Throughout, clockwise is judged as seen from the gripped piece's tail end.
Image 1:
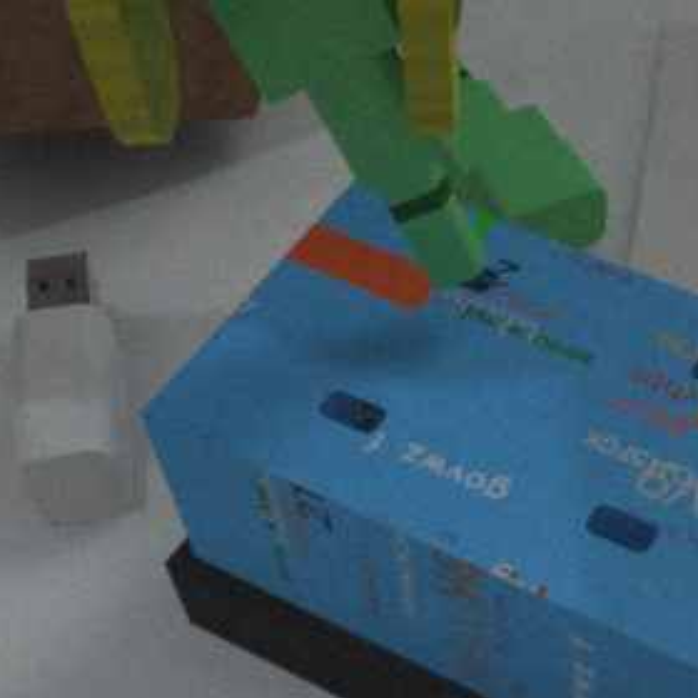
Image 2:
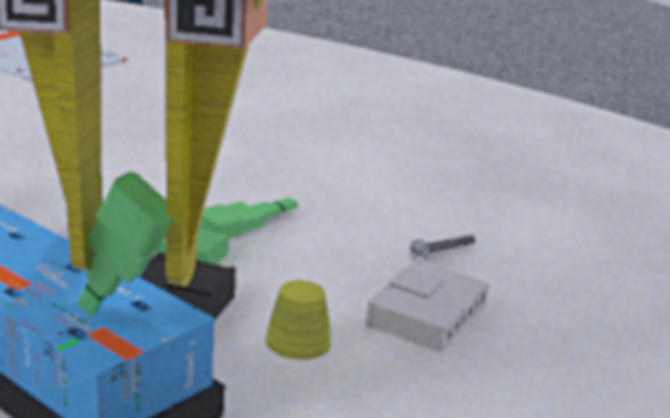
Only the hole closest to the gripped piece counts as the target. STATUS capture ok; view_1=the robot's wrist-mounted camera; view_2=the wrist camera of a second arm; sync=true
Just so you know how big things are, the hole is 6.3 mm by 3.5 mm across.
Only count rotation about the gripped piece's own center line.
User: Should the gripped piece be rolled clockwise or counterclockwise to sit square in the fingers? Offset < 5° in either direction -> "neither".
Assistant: Counterclockwise
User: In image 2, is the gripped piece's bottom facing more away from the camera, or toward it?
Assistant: Away
